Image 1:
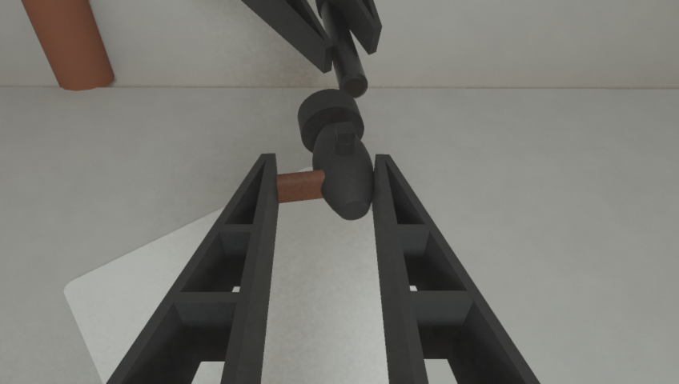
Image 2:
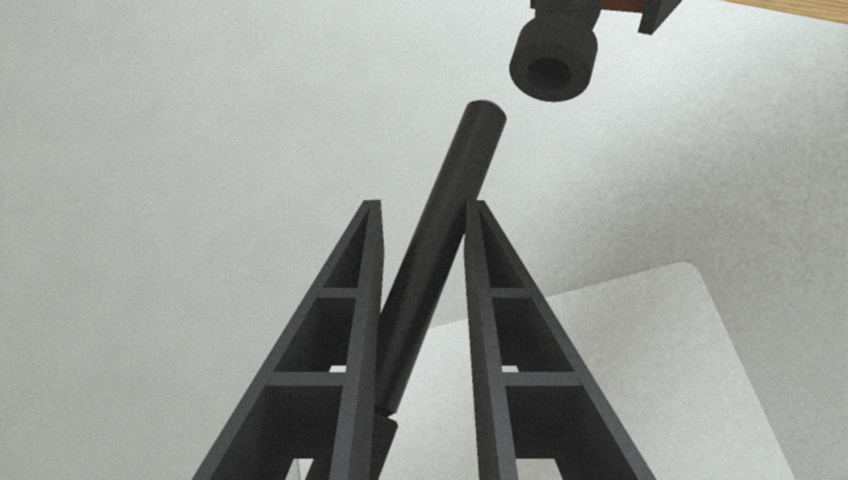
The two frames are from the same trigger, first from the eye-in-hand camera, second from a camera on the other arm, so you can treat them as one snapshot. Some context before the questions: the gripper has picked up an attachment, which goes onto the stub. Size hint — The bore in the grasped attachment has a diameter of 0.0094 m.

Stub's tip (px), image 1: [354, 88]
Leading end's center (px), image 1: [327, 114]
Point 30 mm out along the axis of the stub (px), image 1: [372, 149]
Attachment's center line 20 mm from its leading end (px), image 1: [341, 163]
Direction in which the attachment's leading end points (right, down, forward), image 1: [-0.19, -0.73, 0.65]
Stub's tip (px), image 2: [487, 109]
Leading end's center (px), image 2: [548, 74]
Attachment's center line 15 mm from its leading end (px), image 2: [563, 24]
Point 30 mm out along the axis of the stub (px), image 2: [530, 2]
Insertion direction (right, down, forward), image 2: [-0.35, 0.88, -0.32]
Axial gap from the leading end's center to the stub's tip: 12 mm
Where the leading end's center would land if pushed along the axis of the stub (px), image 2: [532, 121]
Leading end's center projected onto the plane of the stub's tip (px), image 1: [323, 91]
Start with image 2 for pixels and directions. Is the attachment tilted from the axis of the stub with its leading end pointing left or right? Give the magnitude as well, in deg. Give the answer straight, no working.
3° right
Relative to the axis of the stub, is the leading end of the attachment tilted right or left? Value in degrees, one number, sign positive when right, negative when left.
+3
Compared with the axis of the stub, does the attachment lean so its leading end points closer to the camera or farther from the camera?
Closer
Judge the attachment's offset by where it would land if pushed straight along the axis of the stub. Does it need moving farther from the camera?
Yes.
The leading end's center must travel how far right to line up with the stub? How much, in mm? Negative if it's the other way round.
-9
